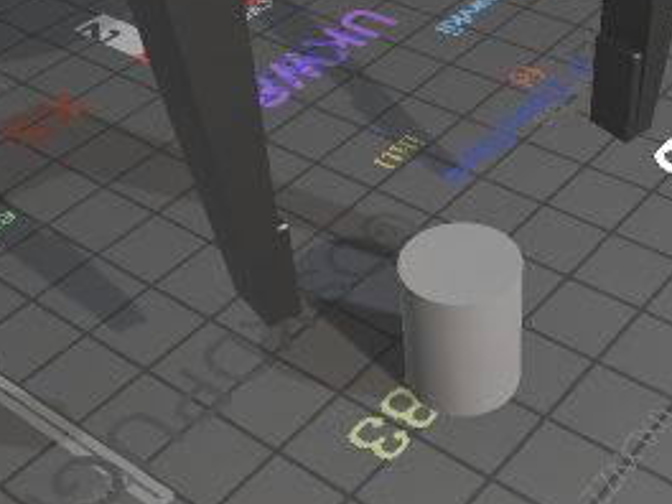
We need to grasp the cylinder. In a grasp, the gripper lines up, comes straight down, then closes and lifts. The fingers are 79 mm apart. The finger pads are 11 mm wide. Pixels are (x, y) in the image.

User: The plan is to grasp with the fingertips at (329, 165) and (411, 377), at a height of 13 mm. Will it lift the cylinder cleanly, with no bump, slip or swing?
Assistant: No
